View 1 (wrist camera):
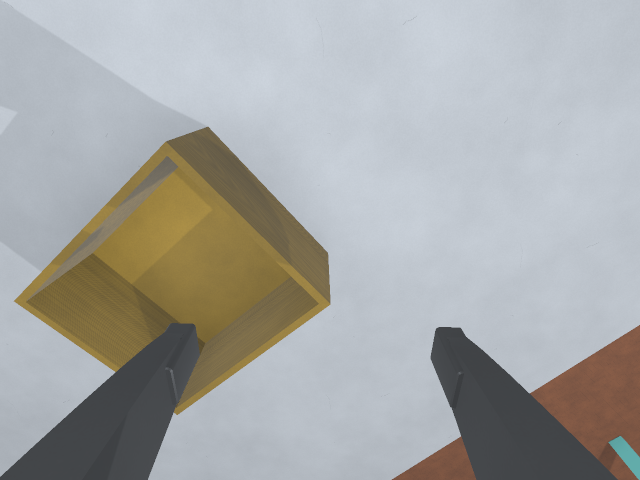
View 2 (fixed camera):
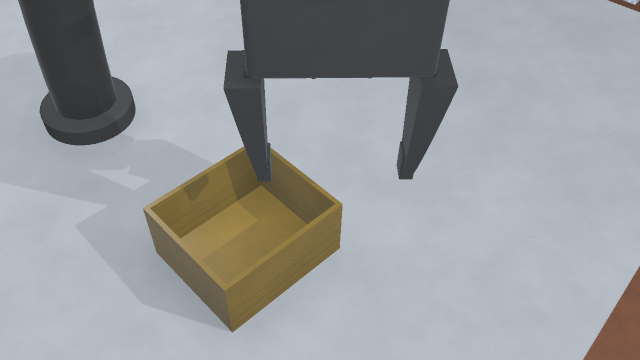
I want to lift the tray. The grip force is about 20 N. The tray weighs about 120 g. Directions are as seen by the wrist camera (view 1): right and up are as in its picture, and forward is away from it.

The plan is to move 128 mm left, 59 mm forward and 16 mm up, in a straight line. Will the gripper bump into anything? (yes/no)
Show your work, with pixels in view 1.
Path of the gripper's tip: (315, 341) to (93, 282)
Height above the table: 90 mm to 29 mm
After 84 mm, a finger hits the tray at (49, 319).
Answer: yes

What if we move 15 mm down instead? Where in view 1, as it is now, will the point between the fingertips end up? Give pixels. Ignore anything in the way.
(315, 379)

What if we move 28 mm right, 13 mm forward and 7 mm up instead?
(380, 317)

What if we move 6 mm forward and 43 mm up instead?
(315, 234)

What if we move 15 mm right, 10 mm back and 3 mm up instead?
(355, 340)

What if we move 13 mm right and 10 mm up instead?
(348, 317)

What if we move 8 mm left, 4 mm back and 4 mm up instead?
(295, 335)

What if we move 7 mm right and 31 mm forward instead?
(329, 322)

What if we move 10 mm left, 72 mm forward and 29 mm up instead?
(300, 259)
